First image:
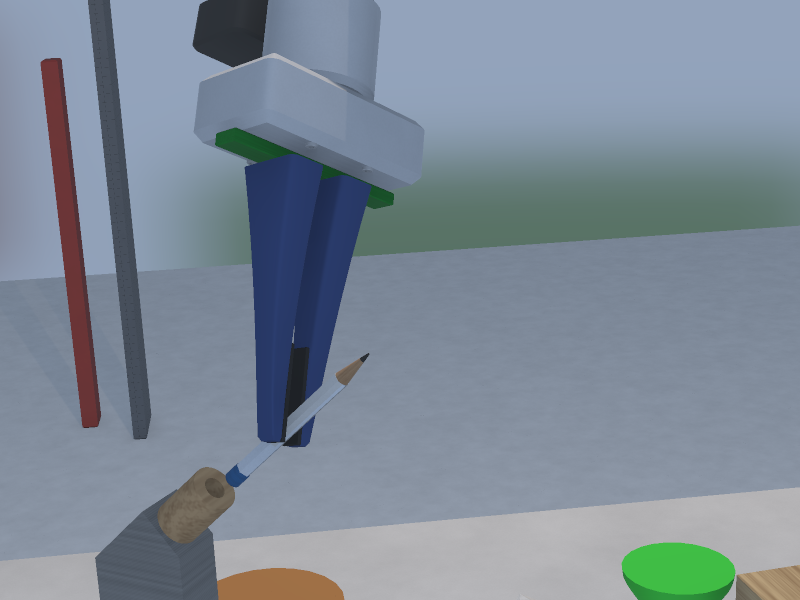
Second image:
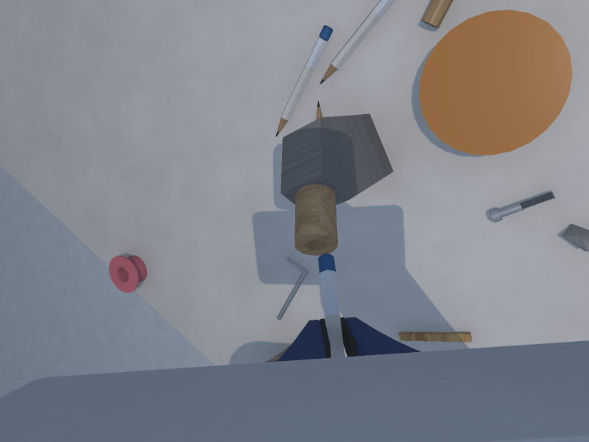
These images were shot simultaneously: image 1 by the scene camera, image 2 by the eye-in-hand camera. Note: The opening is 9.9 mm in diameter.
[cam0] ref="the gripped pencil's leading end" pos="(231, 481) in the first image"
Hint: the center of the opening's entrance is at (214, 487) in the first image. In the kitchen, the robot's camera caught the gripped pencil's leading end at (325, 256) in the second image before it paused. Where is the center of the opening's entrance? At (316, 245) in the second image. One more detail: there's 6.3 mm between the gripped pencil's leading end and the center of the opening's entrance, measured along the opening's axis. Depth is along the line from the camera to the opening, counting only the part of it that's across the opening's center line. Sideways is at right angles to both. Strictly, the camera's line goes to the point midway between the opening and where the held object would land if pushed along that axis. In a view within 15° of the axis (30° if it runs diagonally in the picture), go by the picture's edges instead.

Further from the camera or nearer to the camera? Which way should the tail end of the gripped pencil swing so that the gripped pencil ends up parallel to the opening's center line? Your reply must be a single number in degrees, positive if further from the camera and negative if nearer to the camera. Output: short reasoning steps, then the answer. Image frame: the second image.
If it were straight, the gripped pencil would be seen about 62° from end-on
It's seen about 60° from end-on
Its tail end leans 62 - 60 = 2° nearer to the camera, so its leading end points further from the camera
Answer: 2
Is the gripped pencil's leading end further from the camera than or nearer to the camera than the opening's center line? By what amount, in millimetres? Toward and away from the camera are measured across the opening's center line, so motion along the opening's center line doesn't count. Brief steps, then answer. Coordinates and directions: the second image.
The second image: leading end at (325, 256), opening at (316, 245)
The first image: leading end at (231, 481), opening at (214, 487)
Let g be the gap along the axis, d the offset away from the second image's camera, and s the offset to the right in the second image
s ≈ 4.4 mm
In the second image it looks 5.4 mm out along the axis: 0.87 g + 0.49 d - 0.01 s = 5.4
In the first image it looks 7.0 mm out along the axis: 0.75 g - 0.41 d + 0.52 s = 7.0
Solving: g = 6.3 mm, d = 0.0 mm
Answer: 0.0 mm
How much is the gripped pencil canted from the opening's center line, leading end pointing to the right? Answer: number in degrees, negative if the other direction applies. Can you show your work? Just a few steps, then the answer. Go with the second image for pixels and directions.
Leading end at (325, 256)
30 mm back along its center line: (332, 316)
If it were straight, that would be at (328, 317)
The difference has a component of 4.0 px to the right
At about 2.31 px/mm, that's 4.0 / 2.31 = 1.7 mm
Its tail end leans asin(1.7 / 30) = 3° that way, so its leading end points to the left
Answer: -3
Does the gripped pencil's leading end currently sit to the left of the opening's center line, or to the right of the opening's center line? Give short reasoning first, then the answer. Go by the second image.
Leading end at (325, 256), opening at (316, 245)
Gap along the axis ≈ 6.3 mm
Pushed straight in, it lands at (325, 245)
Its miss has a component of 9.1 px to the right
Scale that way ≈ 2.07 px/mm
Offset = 9.1 / 2.07 = 4.4 mm
Answer: Right
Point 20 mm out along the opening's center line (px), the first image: (241, 463)
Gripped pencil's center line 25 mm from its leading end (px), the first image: (266, 448)
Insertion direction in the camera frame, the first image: [-0.63, 0.60, 0.50]
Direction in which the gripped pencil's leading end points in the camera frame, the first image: [-0.66, 0.62, 0.43]
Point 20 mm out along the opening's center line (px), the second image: (317, 283)
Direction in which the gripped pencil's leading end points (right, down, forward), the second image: [-0.05, -0.82, 0.58]
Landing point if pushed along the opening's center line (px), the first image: (223, 488)
